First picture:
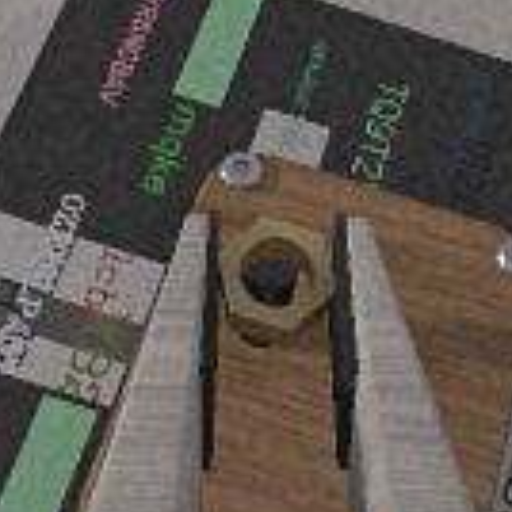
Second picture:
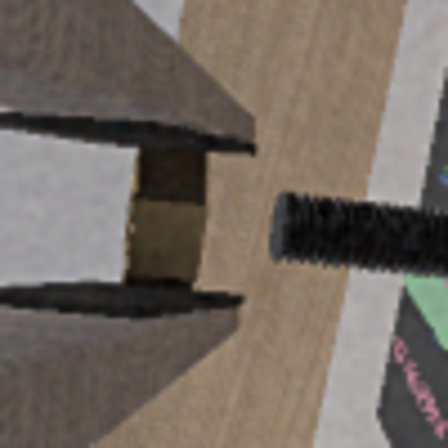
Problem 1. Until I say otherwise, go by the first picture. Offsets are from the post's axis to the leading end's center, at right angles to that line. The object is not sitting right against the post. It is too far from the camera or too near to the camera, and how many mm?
Too near to the camera, by 7 mm.

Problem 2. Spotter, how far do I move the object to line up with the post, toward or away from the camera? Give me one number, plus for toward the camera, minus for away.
-7 mm

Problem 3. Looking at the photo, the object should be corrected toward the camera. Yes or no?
No
